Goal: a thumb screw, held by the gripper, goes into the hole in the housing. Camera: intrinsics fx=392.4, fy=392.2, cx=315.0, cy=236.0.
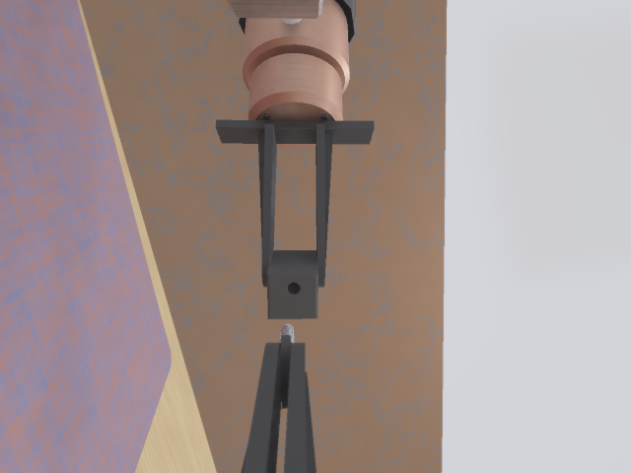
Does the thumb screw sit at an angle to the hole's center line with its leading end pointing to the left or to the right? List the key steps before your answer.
Leading end at (287,329)
30 mm back along its center line: (286,379)
If it were straight, that would be at (282,375)
The difference has a component of 4.7 px to the right
At about 3.44 px/mm, that's 4.7 / 3.44 = 1.4 mm
Its back end leans asin(1.4 / 30) = 3° that way, so its leading end points to the left
Answer: Left

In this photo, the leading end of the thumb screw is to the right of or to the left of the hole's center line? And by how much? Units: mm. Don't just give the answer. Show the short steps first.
Leading end at (287,329), hole at (293,288)
Gap along the axis ≈ 48.3 mm
Pushed straight in, it lands at (292,285)
Its miss has a component of 1.9 px to the left
Scale that way ≈ 2.06 px/mm
Offset = 1.9 / 2.06 = 0.9 mm
Answer: Left, 0.9 mm
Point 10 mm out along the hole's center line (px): (292,296)
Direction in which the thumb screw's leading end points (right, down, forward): [-0.06, -0.26, 0.96]
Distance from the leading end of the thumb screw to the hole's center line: 1.8 mm
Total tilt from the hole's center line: 4°
